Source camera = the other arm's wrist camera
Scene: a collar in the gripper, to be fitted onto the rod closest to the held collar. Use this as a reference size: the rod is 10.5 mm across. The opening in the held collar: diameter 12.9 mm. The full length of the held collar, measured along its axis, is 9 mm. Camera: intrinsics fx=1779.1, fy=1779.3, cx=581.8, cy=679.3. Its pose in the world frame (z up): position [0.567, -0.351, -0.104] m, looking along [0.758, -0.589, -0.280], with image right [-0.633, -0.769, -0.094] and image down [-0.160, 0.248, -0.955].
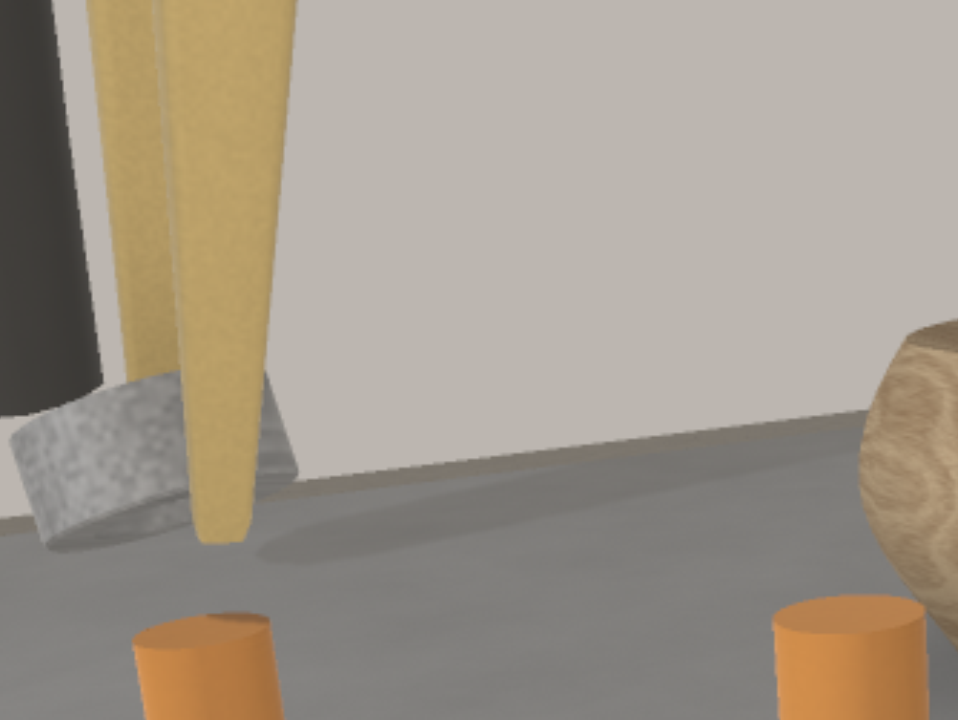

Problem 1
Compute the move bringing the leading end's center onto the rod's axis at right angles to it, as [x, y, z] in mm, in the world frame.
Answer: [-4.8, 1.6, 0.0]
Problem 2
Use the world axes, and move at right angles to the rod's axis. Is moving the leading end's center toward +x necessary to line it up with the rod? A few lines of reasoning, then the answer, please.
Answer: Move to the right ≈ 0.6 mm, along [-0.43, -0.90, 0.00]
Move further from the camera ≈ -5.1 mm, along [0.90, -0.43, 0.00]
x: 0.6 × -0.43 + -5.1 × 0.9 = -4.8 mm
Final answer: No
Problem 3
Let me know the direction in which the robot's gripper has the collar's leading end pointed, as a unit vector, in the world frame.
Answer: [-0.33, -0.01, -0.94]
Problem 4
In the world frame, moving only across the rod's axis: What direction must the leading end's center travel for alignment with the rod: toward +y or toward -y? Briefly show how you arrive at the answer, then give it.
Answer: Move to the right ≈ 0.6 mm, along [-0.43, -0.90, 0.00]
Move further from the camera ≈ -5.1 mm, along [0.90, -0.43, 0.00]
y: 0.6 × -0.9 + -5.1 × -0.43 = 1.7 mm
Final answer: +y
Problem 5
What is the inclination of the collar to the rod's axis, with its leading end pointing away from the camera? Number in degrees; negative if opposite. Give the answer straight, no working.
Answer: -17
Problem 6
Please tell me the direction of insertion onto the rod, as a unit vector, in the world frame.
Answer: [0.00, 0.00, -1.00]
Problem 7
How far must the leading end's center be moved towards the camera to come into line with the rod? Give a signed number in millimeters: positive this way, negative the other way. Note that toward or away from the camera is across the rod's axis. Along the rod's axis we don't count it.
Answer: +5.1
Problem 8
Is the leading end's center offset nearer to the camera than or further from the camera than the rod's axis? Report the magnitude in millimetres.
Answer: Further, 5.1 mm
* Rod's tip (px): (201, 630)
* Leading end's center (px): (174, 513)
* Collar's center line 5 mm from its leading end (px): (154, 452)
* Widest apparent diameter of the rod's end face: 138 px
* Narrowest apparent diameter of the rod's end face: 31 px
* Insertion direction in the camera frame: [0.09, 0.96, 0.28]
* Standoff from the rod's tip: 8.4 mm
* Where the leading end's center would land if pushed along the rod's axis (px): (191, 617)
